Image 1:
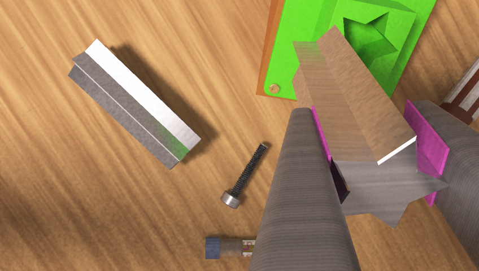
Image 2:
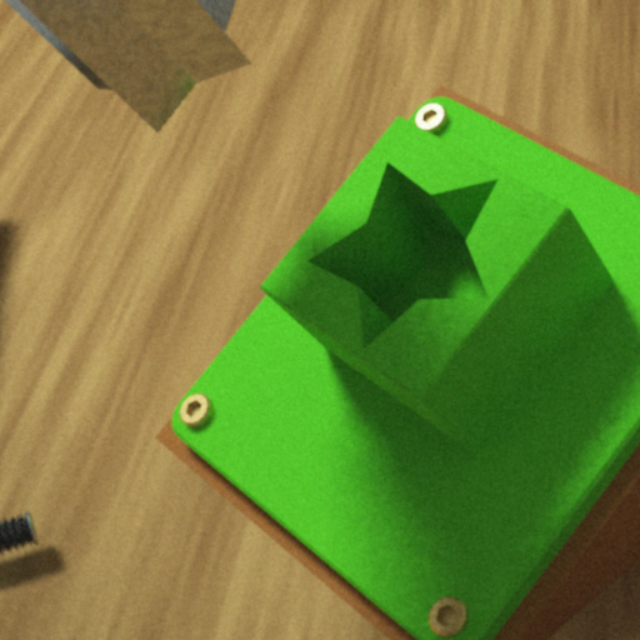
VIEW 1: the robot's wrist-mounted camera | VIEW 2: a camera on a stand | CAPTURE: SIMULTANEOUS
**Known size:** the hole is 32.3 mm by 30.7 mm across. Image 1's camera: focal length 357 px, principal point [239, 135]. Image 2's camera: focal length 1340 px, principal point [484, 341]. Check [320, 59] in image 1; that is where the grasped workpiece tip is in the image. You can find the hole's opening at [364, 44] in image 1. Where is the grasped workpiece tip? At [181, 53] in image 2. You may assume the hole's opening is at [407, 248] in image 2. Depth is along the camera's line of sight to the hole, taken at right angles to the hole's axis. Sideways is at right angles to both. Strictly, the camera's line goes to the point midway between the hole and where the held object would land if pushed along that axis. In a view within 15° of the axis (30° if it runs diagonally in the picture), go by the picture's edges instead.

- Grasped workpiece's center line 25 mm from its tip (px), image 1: [335, 88]
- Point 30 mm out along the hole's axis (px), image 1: [387, 70]
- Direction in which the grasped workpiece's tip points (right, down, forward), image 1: [0.01, -0.55, 0.83]
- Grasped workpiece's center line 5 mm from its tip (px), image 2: [160, 31]
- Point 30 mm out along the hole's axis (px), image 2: [313, 136]
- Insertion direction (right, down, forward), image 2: [0.36, 0.43, 0.83]
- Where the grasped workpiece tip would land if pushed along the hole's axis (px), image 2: [292, 175]
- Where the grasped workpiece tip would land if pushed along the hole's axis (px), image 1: [306, 32]
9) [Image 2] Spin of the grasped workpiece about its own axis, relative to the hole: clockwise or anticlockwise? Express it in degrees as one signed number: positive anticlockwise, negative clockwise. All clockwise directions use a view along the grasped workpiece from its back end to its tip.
15
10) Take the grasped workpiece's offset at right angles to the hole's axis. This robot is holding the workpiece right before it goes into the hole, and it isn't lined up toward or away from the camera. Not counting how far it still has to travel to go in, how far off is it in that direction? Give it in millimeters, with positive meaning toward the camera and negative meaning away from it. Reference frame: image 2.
-26.9 mm
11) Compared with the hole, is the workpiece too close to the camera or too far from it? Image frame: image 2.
Too far
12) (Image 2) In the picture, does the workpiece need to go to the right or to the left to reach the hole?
It needs to go to the right.
